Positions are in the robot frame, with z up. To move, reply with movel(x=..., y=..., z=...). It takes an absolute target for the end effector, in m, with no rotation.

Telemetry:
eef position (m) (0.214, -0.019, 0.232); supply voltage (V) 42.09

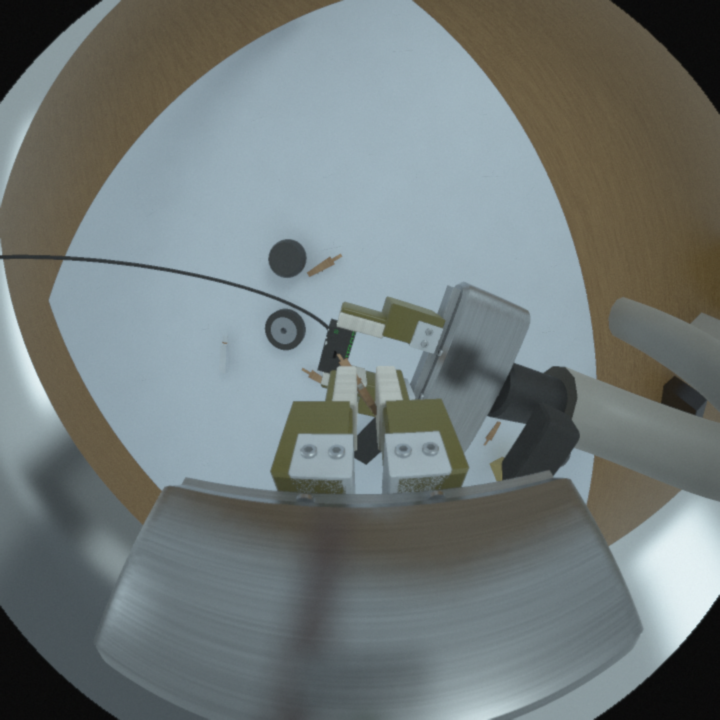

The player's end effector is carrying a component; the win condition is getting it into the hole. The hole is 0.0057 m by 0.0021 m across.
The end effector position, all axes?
(0.214, -0.019, 0.232)
